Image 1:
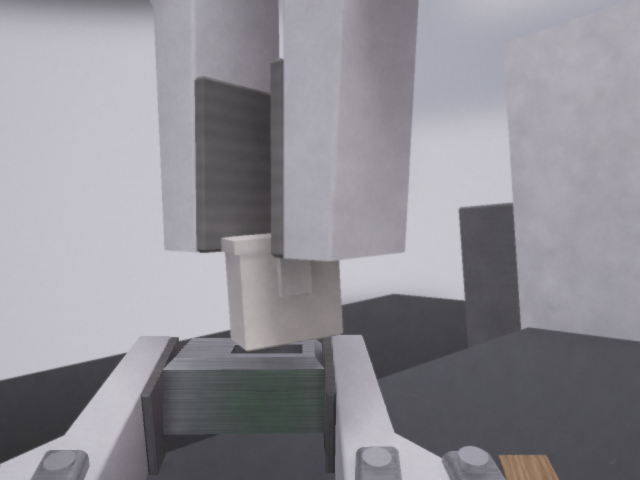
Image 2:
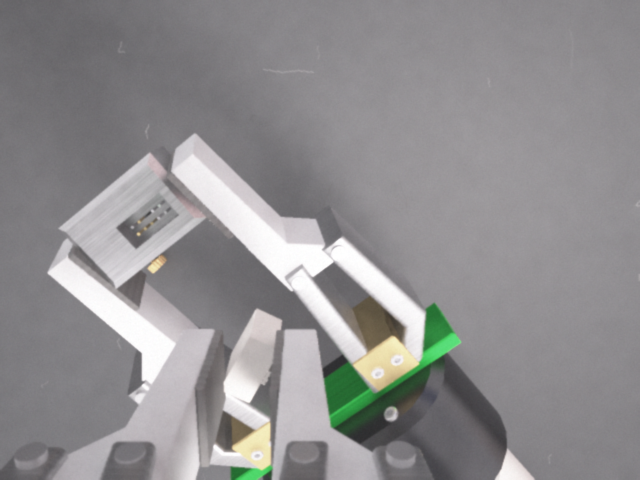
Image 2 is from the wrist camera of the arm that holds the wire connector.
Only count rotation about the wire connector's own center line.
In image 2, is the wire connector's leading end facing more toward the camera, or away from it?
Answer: Away
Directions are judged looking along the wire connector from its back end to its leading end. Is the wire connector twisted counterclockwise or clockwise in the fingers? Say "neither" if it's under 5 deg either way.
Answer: Clockwise
